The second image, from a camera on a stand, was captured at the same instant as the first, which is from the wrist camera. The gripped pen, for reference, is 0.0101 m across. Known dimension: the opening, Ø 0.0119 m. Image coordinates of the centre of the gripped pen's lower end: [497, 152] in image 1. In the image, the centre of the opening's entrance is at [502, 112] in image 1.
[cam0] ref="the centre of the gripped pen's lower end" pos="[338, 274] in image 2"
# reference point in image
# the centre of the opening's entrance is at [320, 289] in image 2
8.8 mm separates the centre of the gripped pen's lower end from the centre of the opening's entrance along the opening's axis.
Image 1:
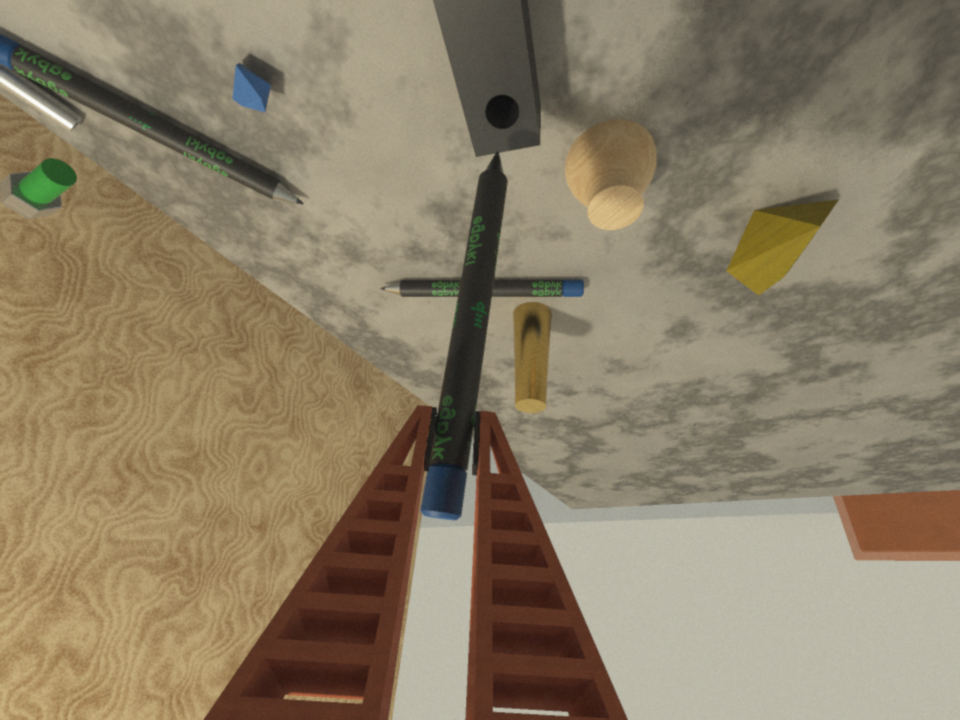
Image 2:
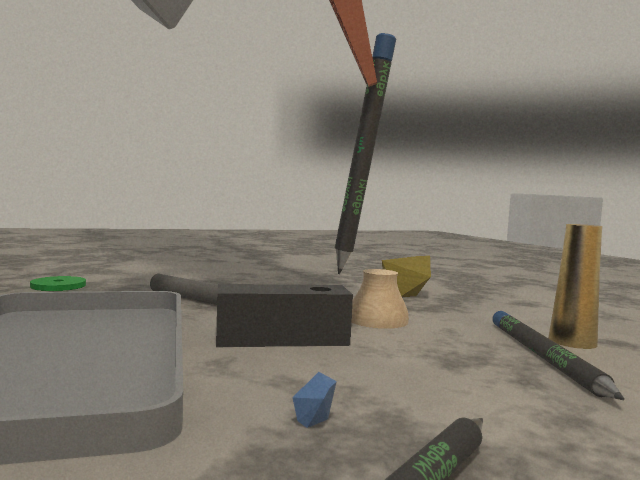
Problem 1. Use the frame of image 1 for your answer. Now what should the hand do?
Tilt the gripped pen's back end 2° right and 8° to the near side, pivoting on its leading end. Shift the gripped pen 0.94 cm to the near side. Then push it straight in.
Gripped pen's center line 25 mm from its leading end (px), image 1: [489, 206]
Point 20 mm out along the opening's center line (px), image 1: [498, 146]
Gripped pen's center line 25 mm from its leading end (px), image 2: [348, 228]
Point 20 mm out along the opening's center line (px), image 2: [322, 252]
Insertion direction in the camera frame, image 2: [-0.05, 0.99, 0.10]
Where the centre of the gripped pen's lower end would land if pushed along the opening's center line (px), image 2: [338, 290]
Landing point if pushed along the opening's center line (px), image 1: [498, 138]
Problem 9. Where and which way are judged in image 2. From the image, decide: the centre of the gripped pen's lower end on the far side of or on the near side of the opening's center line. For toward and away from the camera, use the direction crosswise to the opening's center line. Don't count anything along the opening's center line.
Near side
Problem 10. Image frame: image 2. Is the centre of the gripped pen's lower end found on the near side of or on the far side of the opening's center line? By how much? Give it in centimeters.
Near side, 0.11 cm
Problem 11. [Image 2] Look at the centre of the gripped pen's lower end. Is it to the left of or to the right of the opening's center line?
Right
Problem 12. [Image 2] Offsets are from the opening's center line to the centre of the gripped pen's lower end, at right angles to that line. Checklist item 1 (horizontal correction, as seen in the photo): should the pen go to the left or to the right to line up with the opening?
Left
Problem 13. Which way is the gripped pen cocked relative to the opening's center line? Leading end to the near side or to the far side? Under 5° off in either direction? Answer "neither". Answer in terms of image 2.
neither
